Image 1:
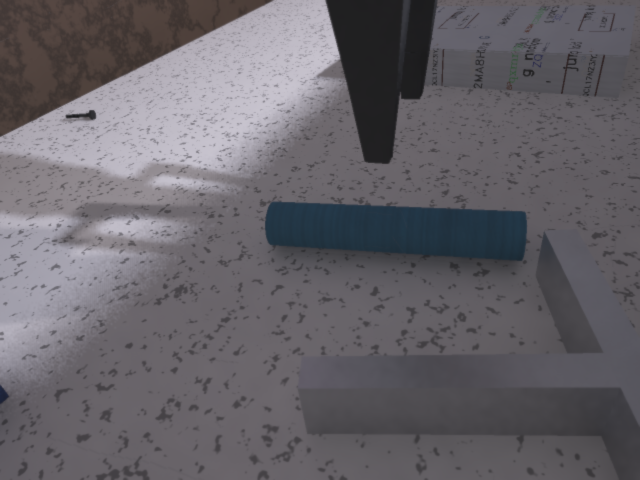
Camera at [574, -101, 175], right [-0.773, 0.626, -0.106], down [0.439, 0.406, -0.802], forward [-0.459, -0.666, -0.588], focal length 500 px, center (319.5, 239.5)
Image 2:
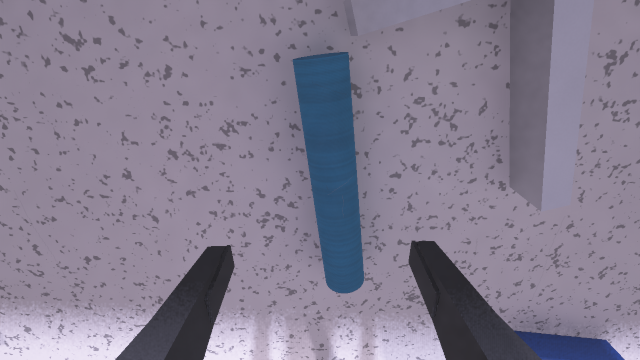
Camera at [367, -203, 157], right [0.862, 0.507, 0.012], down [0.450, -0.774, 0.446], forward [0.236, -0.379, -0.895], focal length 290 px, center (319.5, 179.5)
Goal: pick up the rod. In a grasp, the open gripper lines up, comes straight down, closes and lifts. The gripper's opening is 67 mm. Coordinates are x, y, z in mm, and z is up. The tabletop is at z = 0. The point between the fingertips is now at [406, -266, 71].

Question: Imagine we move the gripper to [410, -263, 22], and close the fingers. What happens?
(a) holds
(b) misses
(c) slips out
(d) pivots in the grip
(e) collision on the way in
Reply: c
